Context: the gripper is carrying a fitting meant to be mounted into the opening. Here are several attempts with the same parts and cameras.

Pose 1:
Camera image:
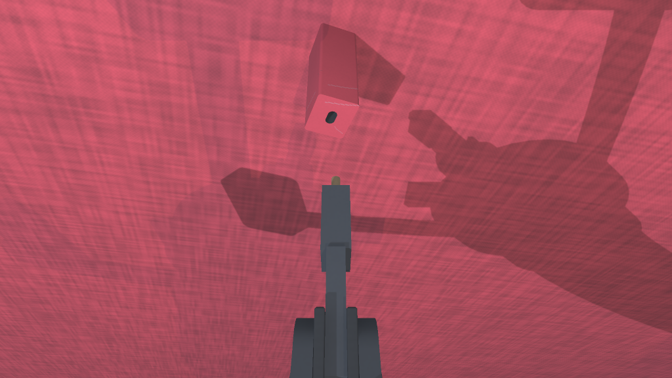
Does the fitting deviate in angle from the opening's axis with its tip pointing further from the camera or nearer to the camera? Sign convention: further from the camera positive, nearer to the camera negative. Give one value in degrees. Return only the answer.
0
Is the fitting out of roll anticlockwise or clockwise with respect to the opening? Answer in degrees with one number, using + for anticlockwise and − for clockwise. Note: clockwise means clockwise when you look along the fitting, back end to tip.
20
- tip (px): [335, 181]
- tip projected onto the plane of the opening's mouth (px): [335, 125]

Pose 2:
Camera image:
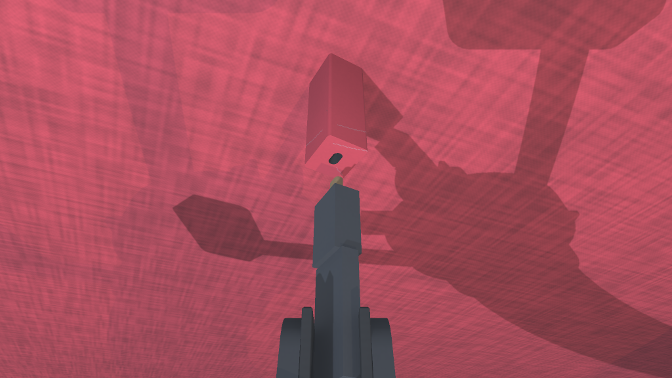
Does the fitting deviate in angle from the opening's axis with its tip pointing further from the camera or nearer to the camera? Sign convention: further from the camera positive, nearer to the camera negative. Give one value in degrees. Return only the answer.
0
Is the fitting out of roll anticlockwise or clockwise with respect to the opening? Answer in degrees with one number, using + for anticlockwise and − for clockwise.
2
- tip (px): [336, 181]
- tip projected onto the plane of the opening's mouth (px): [336, 162]

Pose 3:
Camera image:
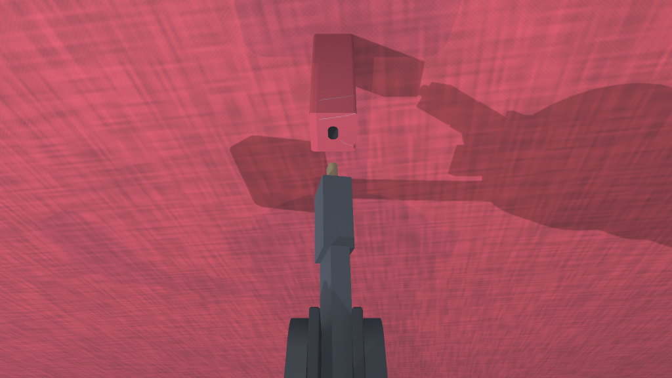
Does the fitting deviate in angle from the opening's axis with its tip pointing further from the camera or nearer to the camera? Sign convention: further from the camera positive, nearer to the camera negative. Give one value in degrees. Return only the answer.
-10
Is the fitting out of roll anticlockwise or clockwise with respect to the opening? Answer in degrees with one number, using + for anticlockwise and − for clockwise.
-12
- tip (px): [332, 166]
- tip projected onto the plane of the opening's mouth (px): [332, 135]

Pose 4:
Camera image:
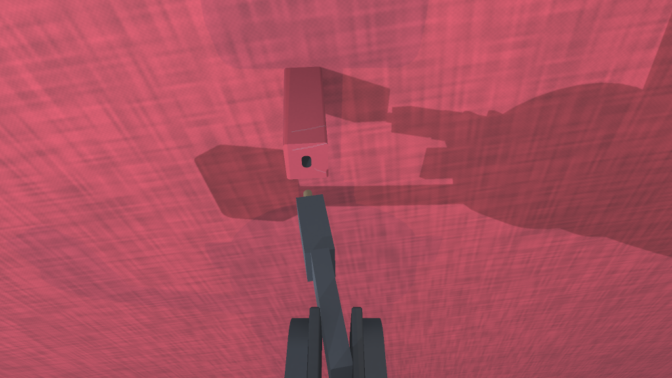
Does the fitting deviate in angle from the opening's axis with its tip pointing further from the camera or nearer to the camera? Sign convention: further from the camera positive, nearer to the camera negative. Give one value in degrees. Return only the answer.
6
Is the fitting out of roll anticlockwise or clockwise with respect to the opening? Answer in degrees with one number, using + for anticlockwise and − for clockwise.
0
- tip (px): [307, 195]
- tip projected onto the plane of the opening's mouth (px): [306, 168]

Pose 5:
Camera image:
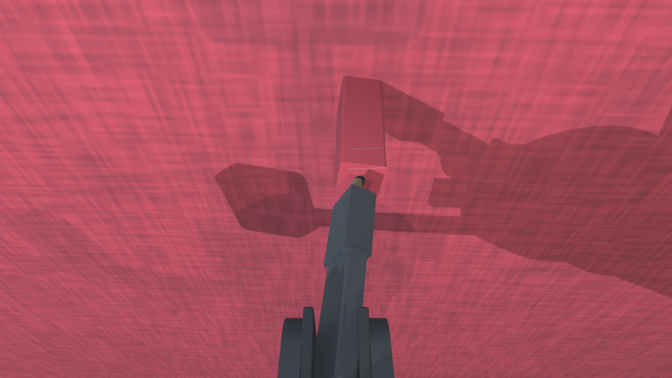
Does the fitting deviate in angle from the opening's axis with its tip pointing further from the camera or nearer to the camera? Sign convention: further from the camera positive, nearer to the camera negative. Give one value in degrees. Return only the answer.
1
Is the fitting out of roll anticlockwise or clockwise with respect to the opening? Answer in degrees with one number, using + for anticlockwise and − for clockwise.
-17
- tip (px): [356, 182]
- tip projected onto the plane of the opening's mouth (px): [356, 178]
